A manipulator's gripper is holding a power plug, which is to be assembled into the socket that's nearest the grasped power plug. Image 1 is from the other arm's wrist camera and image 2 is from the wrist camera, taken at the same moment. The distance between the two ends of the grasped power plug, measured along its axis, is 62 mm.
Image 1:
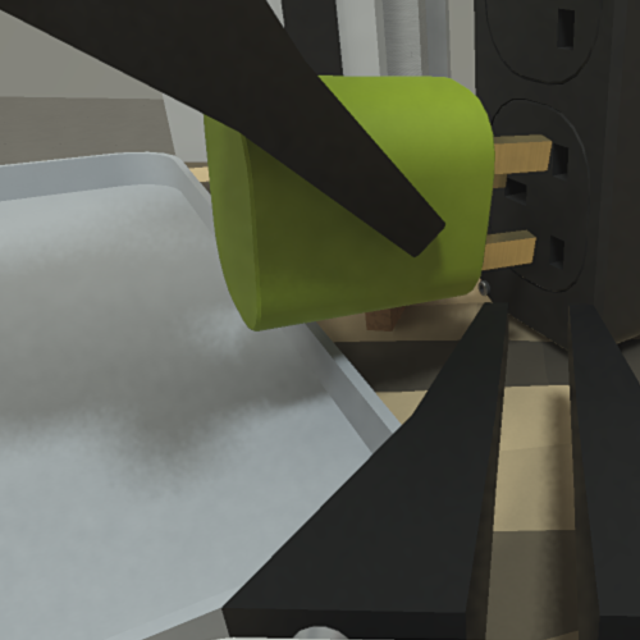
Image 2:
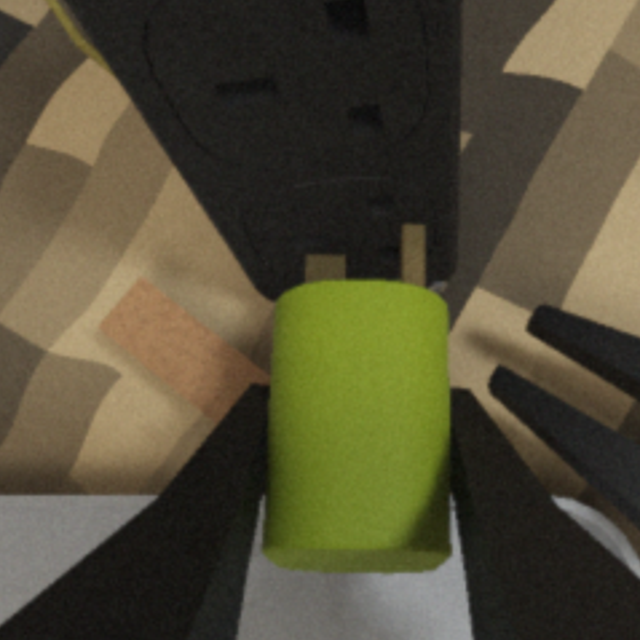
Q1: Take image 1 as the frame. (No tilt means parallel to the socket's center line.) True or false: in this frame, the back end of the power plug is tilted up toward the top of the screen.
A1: True
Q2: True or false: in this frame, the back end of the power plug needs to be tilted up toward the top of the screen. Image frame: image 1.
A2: False
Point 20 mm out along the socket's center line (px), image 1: [464, 213]
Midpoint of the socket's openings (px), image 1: [533, 198]
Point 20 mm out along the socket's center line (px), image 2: [349, 323]
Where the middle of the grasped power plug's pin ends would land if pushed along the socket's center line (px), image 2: [359, 221]
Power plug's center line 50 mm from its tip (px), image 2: [357, 497]
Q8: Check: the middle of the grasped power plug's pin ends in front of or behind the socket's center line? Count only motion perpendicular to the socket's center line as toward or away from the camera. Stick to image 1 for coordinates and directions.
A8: In front
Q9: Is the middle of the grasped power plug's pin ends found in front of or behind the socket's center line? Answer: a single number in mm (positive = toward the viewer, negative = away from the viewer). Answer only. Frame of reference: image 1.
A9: 6
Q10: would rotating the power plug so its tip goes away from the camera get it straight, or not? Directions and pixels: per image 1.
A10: yes
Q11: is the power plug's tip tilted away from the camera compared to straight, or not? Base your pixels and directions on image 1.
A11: no
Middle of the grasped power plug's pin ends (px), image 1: [515, 184]
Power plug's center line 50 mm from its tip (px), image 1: [296, 203]
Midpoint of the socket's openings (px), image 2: [343, 237]
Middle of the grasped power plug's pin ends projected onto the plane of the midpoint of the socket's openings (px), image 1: [545, 178]
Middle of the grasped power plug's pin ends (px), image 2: [362, 259]
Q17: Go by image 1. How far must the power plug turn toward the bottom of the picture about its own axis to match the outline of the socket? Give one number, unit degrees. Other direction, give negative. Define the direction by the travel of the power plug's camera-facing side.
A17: -8
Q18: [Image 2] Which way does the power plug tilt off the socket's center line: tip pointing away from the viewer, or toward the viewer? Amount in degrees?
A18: Away, 3°
